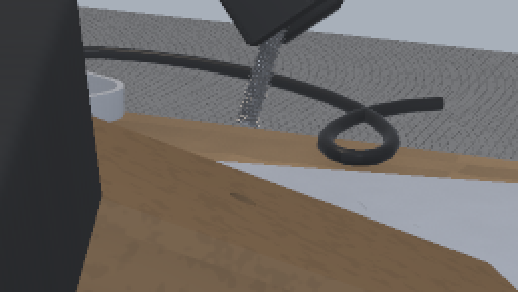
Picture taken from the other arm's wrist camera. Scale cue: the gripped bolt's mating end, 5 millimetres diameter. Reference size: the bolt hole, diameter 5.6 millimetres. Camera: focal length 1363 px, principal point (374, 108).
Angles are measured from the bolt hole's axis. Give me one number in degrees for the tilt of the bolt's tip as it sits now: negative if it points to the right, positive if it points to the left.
-7°
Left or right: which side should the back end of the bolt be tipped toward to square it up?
Right
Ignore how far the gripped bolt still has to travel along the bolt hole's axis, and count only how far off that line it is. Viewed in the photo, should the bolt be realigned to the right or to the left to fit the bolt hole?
Right
